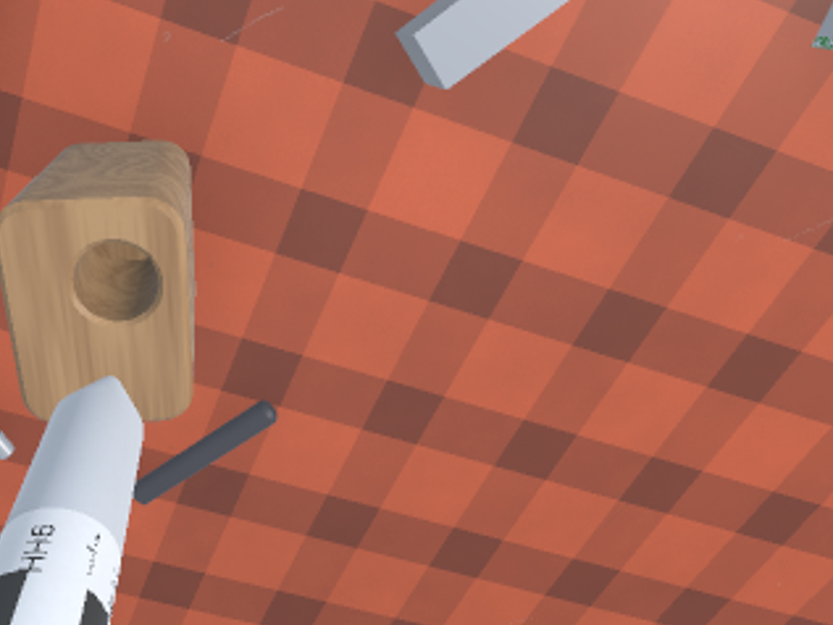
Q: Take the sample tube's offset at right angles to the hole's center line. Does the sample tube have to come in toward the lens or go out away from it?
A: in
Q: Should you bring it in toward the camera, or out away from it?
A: In toward the camera
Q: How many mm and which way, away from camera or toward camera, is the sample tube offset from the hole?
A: 13 mm away from the camera.
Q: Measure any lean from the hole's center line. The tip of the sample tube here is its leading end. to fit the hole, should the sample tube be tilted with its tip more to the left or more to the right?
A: left
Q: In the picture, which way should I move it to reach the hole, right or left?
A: left
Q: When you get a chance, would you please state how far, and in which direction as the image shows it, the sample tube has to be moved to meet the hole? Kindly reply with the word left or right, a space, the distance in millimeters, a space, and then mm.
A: left 4 mm
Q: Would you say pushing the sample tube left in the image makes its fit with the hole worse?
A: No
